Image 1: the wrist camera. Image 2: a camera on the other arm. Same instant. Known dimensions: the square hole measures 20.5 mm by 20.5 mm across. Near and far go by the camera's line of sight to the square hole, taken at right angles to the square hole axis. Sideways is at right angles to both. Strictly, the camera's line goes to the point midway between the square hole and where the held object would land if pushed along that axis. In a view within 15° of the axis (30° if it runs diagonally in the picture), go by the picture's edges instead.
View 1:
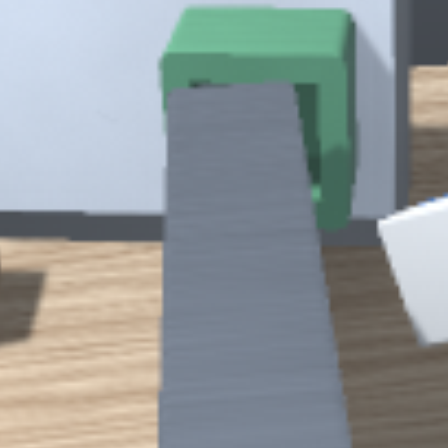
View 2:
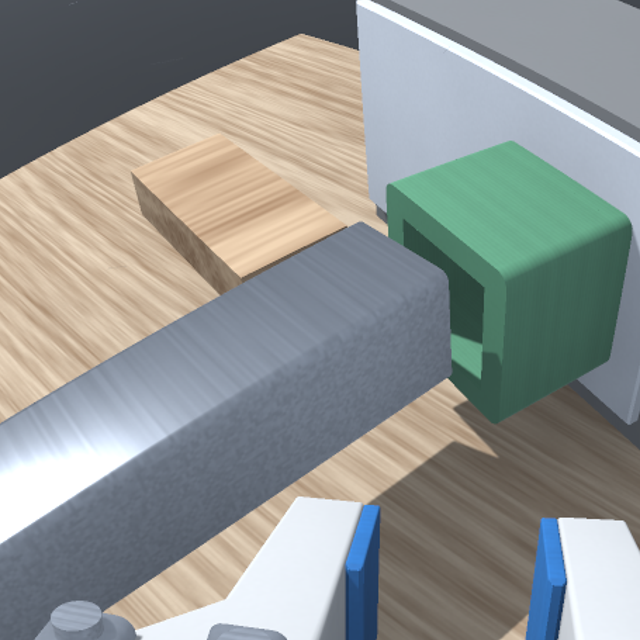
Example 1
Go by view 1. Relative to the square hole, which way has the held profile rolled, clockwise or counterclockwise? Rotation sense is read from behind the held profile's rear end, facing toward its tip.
Counterclockwise
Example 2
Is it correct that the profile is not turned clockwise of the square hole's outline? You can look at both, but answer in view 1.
Yes
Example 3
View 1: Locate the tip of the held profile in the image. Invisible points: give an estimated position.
(237, 145)
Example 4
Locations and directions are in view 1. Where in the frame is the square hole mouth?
(257, 144)
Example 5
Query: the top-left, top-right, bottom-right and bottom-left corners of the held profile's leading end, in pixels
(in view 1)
(166, 88), (294, 80), (304, 198), (182, 207)
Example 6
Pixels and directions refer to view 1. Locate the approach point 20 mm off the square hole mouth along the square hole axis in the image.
(243, 194)
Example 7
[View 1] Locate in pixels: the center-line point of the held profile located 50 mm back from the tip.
(247, 289)
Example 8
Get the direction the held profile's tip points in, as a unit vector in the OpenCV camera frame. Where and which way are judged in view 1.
[-0.14, -0.59, 0.79]
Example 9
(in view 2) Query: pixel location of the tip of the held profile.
(404, 298)
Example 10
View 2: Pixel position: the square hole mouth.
(441, 304)
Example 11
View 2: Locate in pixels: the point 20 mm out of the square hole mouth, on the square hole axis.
(326, 357)
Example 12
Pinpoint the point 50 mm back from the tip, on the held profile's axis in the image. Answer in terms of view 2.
(112, 478)
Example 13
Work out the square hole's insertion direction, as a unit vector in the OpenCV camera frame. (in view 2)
[0.82, -0.40, 0.41]
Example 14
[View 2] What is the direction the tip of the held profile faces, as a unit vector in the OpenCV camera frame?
[0.72, -0.48, 0.49]
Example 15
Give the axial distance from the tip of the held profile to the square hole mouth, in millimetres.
5 mm
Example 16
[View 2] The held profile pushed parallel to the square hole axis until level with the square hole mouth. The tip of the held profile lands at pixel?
(432, 286)
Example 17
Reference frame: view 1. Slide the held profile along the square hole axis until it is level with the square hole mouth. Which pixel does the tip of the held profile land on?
(241, 133)
